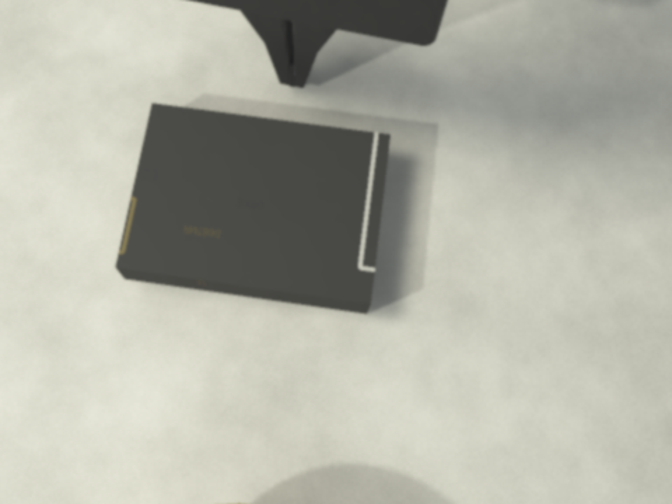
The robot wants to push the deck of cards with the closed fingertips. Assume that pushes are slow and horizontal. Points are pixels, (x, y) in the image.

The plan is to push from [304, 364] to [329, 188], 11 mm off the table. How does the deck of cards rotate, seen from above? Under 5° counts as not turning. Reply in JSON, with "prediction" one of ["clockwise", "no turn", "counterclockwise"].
{"prediction": "counterclockwise"}

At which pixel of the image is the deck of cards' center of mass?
[257, 206]

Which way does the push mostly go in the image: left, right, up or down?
up
